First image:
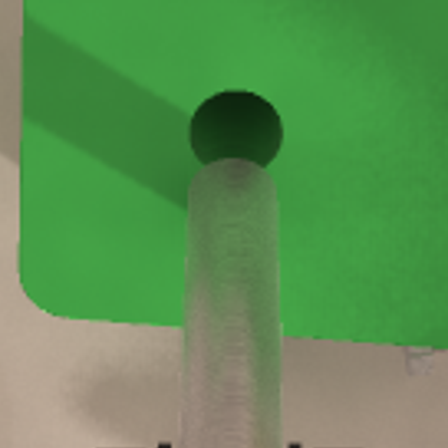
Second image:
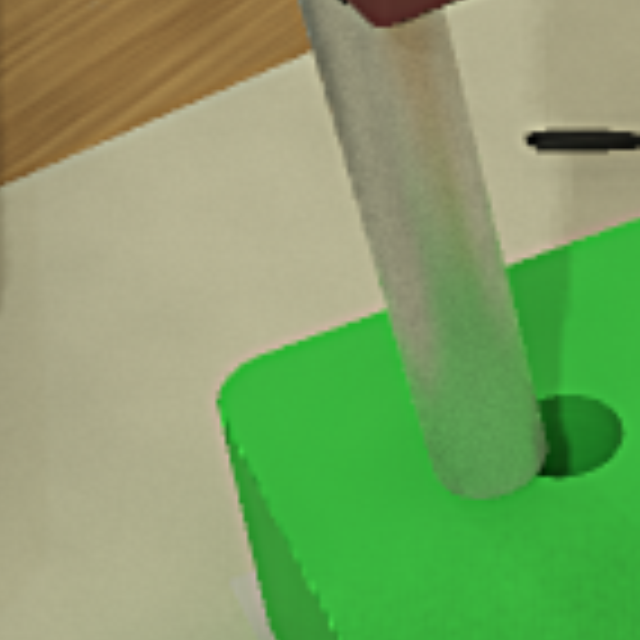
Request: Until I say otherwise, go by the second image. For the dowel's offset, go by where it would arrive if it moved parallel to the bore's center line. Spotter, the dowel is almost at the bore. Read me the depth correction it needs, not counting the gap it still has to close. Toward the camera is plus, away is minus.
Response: -3.0 mm
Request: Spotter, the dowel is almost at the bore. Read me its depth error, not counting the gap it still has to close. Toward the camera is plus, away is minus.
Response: +3.0 mm
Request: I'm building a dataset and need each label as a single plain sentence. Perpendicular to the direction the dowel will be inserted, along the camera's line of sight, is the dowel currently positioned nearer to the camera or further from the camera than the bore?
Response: It is positioned nearer to the camera.
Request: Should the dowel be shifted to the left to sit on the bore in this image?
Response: No
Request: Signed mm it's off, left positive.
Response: 7.7 mm
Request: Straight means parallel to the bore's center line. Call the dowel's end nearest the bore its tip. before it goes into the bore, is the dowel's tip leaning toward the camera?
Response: no
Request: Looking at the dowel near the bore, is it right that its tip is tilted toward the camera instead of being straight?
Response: No
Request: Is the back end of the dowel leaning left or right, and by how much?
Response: Left, 5°
